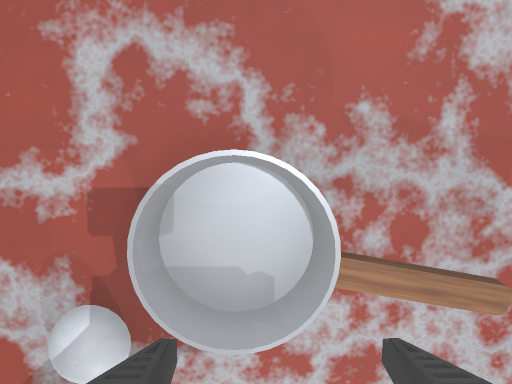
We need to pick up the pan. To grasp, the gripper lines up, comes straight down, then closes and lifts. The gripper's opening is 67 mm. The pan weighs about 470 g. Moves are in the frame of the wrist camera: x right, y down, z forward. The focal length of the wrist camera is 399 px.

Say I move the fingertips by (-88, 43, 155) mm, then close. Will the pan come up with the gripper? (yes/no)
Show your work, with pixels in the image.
Open fingertips: (96, 323) and (190, 323)
Their height above the table: 27 mm
Way in: a finger hits the pan at (187, 337).
Answer: no

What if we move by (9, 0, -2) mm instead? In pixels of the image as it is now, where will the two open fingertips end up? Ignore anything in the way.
(205, 352) and (412, 351)

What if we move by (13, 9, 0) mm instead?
(215, 376) and (419, 376)
